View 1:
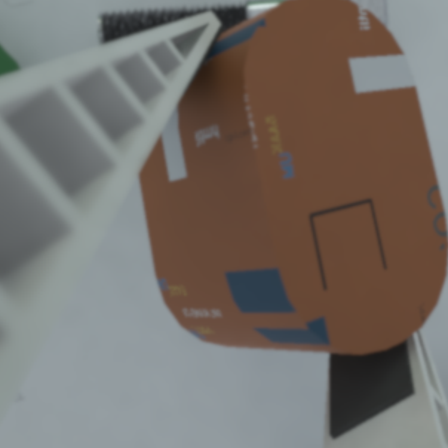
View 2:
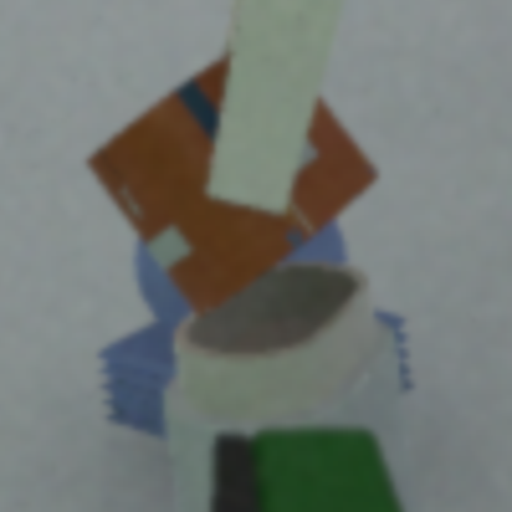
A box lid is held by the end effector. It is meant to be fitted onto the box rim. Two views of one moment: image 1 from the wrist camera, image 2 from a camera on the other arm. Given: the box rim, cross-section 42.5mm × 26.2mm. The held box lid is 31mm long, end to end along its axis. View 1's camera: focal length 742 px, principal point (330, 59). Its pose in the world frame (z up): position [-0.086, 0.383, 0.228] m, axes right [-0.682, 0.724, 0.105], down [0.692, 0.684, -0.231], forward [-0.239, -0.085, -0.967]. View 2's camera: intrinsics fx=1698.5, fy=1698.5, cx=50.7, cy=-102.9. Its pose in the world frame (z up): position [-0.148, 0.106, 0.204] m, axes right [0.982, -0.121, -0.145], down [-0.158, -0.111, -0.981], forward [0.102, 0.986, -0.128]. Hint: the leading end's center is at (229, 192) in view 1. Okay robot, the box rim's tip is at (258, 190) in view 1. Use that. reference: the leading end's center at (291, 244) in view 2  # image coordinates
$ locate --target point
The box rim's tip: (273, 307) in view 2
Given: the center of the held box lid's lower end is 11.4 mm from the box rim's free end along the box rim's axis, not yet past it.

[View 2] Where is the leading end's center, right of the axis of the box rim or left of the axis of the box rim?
Right

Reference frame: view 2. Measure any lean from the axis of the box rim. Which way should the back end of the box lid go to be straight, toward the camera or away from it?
Toward the camera, by 17°.

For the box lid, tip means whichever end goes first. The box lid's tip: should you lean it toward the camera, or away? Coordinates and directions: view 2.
away

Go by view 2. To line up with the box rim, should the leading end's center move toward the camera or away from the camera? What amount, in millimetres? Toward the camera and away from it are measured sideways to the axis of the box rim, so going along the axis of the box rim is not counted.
Away, 1.9 mm

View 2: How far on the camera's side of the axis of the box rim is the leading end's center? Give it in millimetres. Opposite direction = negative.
1.9

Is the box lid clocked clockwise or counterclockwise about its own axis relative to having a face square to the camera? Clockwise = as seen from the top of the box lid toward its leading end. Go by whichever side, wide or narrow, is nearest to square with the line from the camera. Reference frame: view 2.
Clockwise

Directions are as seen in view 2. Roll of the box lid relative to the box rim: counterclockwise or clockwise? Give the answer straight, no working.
Counterclockwise

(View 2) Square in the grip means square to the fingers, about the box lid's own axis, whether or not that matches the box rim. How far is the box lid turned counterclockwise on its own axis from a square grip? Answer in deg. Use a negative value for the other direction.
-31
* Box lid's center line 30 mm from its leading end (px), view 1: (349, 164)
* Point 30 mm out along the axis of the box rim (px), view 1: (260, 177)
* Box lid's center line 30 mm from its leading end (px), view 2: (184, 99)
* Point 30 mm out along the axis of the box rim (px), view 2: (250, 137)
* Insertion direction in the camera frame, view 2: [0.14, 0.98, 0.13]
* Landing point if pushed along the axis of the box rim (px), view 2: (300, 308)
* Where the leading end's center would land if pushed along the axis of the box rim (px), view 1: (230, 196)

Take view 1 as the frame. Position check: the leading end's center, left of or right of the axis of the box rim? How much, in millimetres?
Left, 4.8 mm

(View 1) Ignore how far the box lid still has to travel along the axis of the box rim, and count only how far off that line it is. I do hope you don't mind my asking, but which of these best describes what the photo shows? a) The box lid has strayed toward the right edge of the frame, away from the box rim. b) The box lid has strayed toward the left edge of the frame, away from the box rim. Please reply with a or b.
b

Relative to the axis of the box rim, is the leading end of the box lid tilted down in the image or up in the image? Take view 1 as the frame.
Down

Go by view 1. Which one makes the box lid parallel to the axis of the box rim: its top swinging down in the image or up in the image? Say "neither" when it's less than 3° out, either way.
Down

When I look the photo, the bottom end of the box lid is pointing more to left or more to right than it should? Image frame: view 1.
left

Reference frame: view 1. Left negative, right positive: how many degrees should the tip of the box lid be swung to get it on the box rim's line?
33°
